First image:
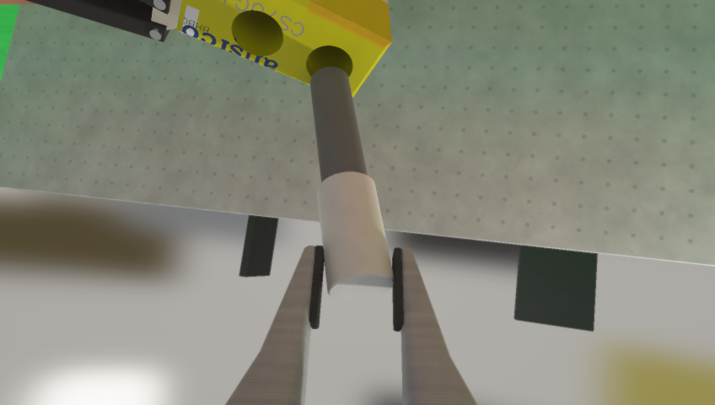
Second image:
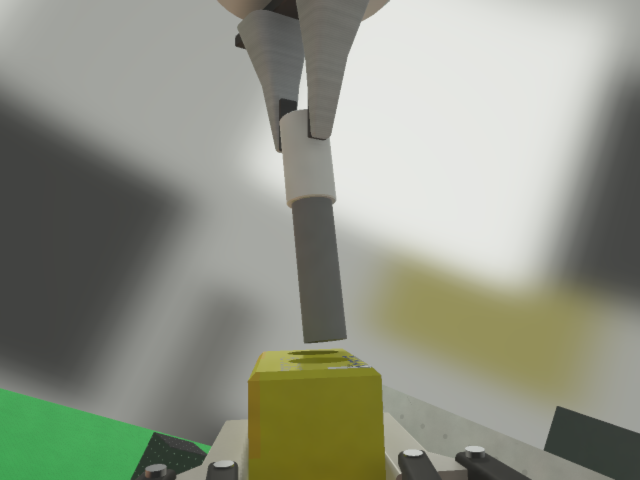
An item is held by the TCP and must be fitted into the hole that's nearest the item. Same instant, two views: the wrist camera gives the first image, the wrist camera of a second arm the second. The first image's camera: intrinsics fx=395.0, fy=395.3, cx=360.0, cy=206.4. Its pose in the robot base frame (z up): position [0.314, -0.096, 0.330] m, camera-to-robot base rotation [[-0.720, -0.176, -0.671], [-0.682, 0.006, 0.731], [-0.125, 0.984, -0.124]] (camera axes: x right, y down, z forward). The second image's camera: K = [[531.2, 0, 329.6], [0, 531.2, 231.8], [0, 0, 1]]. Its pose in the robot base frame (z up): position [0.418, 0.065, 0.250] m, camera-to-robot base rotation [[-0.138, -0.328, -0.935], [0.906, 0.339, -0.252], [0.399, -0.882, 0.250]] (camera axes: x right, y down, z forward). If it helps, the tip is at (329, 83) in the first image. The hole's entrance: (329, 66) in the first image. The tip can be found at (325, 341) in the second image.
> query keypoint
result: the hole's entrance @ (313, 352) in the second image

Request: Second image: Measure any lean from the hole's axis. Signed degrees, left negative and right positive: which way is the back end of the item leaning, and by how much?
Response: -4°
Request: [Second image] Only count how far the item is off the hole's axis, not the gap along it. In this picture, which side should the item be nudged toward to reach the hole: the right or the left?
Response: It should be nudged toward the left.
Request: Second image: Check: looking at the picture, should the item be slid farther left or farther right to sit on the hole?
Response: Farther left
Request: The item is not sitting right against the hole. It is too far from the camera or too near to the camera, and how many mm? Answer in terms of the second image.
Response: Too far from the camera, by 2.7 mm.
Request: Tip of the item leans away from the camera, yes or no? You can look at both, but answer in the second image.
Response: No
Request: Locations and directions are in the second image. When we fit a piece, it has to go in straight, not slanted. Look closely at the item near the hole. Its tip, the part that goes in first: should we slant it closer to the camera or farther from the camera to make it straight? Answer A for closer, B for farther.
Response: B
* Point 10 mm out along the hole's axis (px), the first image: (329, 83)
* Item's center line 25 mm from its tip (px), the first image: (336, 128)
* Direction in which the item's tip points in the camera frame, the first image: [-0.15, -0.84, 0.53]
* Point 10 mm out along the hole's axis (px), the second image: (312, 324)
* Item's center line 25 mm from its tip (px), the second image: (318, 273)
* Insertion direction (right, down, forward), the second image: [0.03, 0.99, -0.14]
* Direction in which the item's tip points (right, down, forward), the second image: [0.10, 0.96, -0.24]
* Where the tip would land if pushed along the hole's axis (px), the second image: (325, 351)
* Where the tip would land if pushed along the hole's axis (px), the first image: (329, 76)
